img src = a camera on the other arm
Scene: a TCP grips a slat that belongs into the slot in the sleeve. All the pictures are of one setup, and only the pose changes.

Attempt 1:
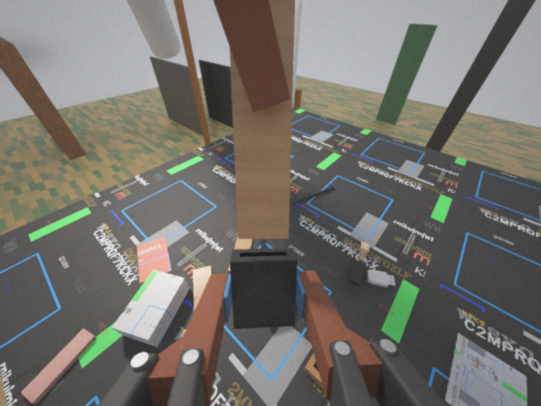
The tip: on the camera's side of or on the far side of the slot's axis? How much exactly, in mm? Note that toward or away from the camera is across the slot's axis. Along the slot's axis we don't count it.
3.7 mm to the camera's side

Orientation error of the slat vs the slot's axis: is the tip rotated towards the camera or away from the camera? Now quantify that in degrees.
0°

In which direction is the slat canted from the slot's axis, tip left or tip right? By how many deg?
0°

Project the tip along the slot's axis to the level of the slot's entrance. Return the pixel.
(263, 257)

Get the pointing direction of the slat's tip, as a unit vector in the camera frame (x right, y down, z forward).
[0.00, 0.96, 0.28]

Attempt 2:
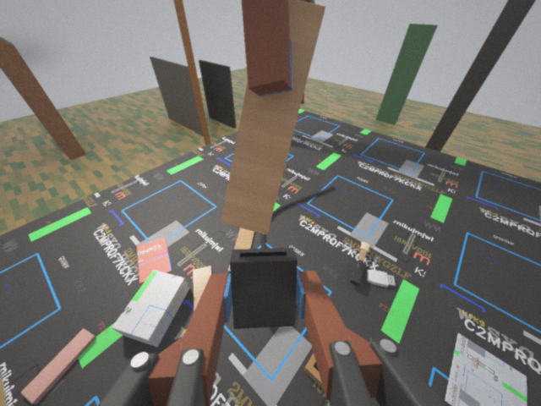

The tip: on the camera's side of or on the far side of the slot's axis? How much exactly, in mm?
2.2 mm to the far side

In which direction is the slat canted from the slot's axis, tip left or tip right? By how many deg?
14° left

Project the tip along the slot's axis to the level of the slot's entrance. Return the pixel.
(245, 252)

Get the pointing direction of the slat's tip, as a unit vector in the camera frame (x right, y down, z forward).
[-0.23, 0.94, 0.26]

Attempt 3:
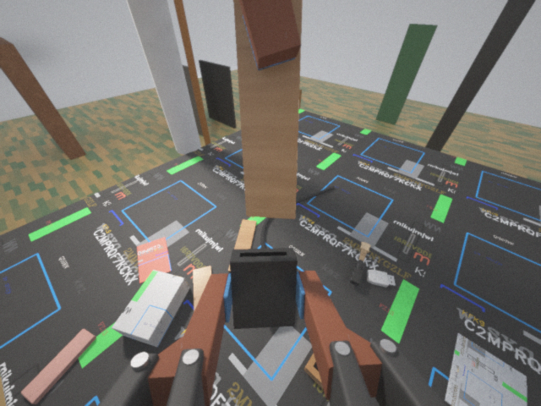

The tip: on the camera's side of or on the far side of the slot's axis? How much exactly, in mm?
0.8 mm to the far side

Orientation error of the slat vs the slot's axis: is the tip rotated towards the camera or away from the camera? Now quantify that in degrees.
5° away

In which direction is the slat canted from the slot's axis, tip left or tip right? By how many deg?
1° right

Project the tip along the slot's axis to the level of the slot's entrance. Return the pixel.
(270, 253)

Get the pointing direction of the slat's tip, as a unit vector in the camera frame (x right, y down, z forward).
[0.01, 0.93, 0.36]

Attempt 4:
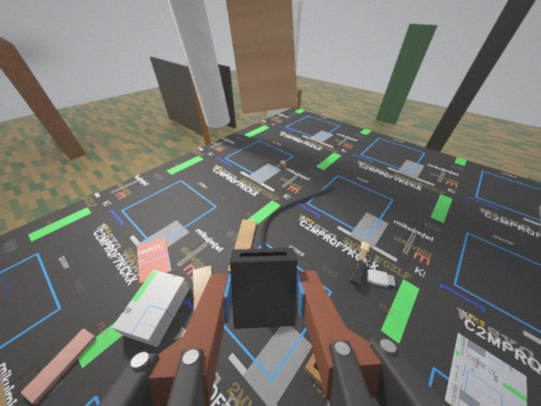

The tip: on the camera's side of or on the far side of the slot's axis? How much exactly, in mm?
2.7 mm to the far side

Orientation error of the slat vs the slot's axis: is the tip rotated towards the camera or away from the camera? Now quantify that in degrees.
7° away

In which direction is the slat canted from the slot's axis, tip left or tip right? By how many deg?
7° right

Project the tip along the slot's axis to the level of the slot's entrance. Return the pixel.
(270, 251)

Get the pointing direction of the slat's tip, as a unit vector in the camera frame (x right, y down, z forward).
[0.11, 0.91, 0.39]

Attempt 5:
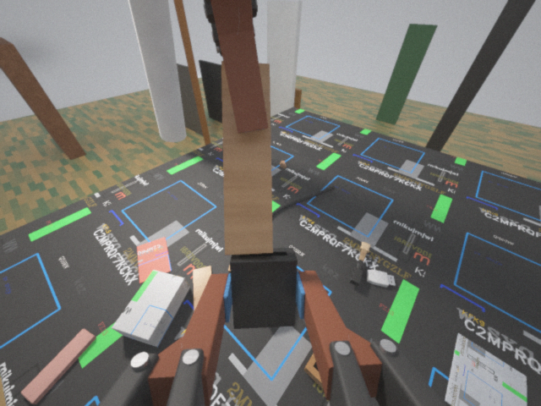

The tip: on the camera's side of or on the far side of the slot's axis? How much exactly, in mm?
0.6 mm to the camera's side

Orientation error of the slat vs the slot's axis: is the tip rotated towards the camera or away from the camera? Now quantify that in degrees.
16° towards

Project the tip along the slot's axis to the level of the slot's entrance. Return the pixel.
(249, 255)

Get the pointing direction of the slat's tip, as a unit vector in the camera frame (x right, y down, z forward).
[0.02, 1.00, 0.00]

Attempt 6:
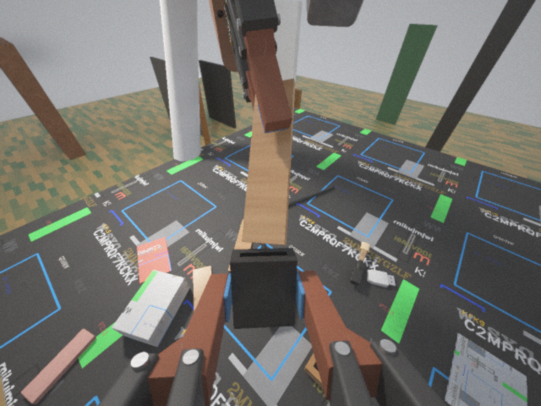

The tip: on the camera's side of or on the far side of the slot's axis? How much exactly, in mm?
4.7 mm to the far side

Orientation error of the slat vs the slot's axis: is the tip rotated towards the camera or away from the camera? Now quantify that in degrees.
26° towards

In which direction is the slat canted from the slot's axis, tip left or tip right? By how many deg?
5° left

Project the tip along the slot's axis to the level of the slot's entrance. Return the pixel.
(263, 249)

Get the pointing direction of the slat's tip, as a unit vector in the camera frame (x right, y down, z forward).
[-0.07, 0.98, -0.17]

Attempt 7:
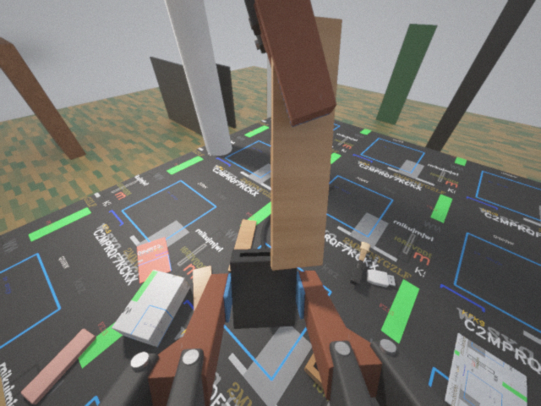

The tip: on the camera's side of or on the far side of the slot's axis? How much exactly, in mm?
10.0 mm to the camera's side

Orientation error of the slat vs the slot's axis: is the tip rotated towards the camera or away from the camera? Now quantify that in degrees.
0°

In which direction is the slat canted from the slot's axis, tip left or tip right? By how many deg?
0°

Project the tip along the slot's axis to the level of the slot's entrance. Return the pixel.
(296, 266)

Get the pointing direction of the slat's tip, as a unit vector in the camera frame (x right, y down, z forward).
[0.00, 0.96, 0.28]
